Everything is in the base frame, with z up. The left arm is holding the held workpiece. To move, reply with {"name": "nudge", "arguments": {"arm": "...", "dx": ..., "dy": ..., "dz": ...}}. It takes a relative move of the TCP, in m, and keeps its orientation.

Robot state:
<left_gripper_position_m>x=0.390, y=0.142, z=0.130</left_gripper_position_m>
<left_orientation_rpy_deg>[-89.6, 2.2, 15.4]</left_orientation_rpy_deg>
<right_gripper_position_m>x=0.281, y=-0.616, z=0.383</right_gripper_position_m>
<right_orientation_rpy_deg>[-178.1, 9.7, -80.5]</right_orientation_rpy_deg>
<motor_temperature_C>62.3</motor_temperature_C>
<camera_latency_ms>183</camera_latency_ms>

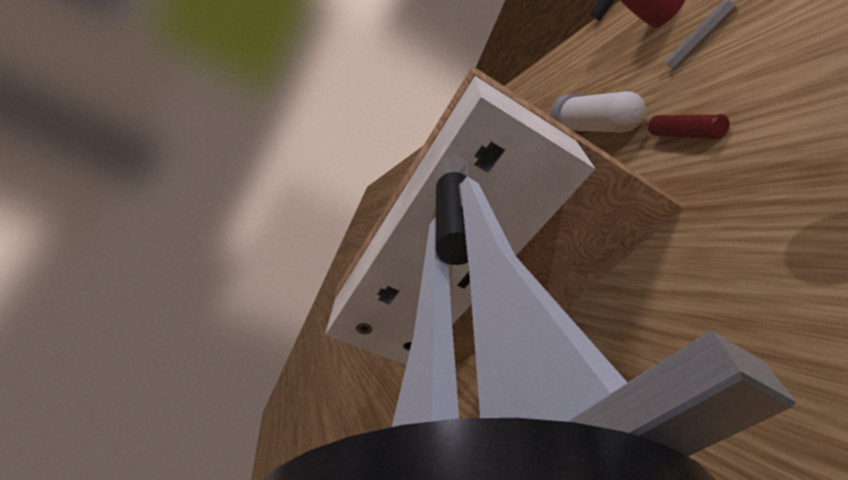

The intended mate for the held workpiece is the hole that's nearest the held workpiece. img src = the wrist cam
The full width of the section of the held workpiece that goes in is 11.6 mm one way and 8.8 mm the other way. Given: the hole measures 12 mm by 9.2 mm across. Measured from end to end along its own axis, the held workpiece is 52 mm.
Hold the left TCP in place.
{"name": "nudge", "arguments": {"arm": "left", "dx": 0.000, "dy": 0.000, "dz": 0.000}}
